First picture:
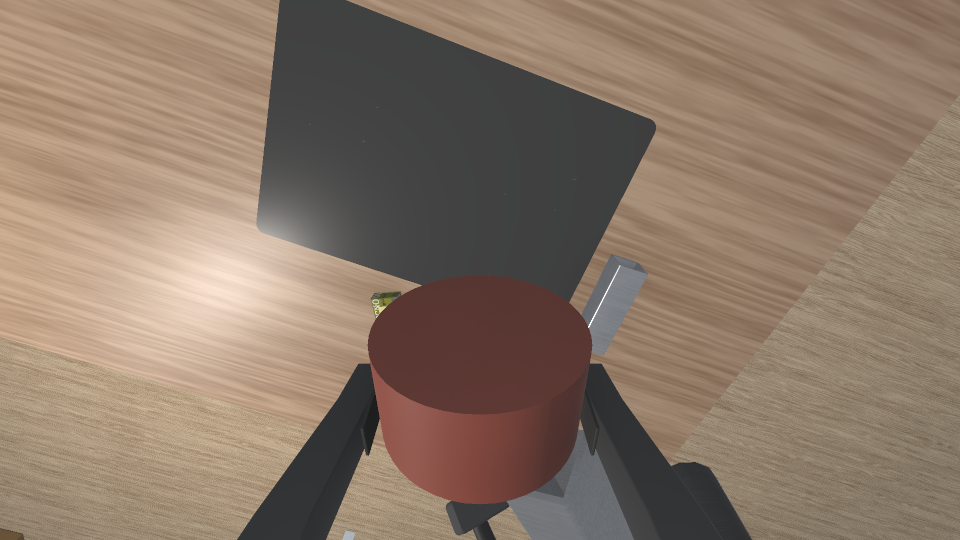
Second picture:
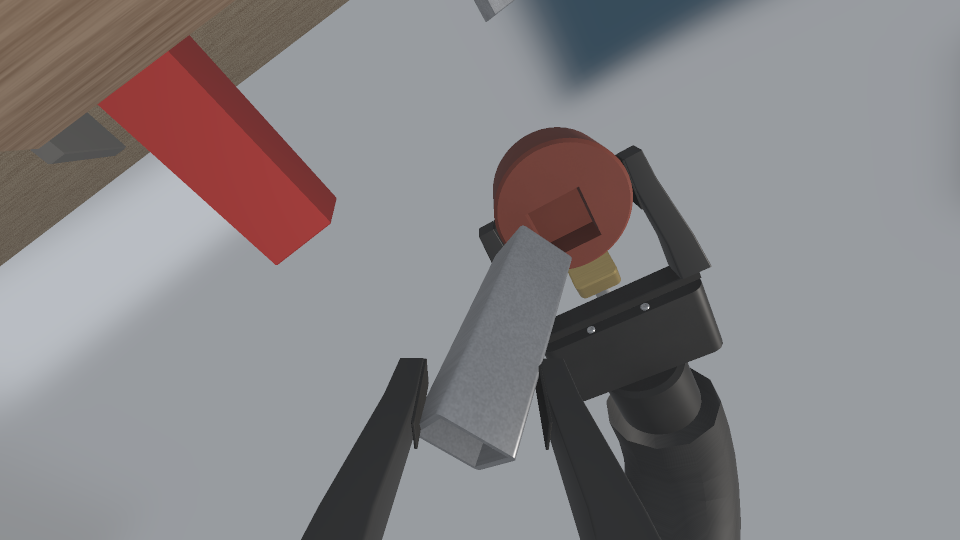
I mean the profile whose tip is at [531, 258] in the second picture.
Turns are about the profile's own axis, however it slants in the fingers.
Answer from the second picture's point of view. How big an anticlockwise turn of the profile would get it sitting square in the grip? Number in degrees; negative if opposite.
27.1
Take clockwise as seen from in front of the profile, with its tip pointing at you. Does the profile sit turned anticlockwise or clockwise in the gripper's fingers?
Anticlockwise
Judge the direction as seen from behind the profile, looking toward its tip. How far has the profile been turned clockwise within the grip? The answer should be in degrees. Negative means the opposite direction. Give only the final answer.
27.1
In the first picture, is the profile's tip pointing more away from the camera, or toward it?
Toward
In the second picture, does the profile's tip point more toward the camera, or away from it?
Away
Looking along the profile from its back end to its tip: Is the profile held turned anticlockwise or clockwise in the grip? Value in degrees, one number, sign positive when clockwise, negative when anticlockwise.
27.1
